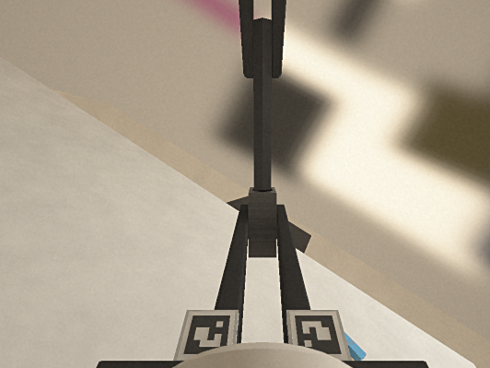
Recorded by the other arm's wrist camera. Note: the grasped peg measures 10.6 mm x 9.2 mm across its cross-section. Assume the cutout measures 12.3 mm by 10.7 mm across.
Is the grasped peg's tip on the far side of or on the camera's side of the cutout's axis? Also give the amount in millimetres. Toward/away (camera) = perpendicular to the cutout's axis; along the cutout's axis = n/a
Can't tell exactly from this view: somewhere between 8 mm to the camera's side and 4 mm to the far side. I'd look again from closer, or from another side.
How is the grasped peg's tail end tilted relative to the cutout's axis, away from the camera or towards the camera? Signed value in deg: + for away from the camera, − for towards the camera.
0.0
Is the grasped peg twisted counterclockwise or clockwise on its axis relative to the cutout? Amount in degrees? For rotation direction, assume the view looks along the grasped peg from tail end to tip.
0.0°
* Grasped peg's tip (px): (262, 188)
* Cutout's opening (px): (262, 189)
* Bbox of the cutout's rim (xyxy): [252, 187, 272, 191]
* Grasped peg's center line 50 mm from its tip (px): (262, 93)
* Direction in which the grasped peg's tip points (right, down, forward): [0.00, 1.00, 0.10]
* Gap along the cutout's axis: 1 mm
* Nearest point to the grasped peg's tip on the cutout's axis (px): (262, 188)
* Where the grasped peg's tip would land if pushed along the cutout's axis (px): (262, 189)
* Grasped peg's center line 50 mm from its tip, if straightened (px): (262, 93)
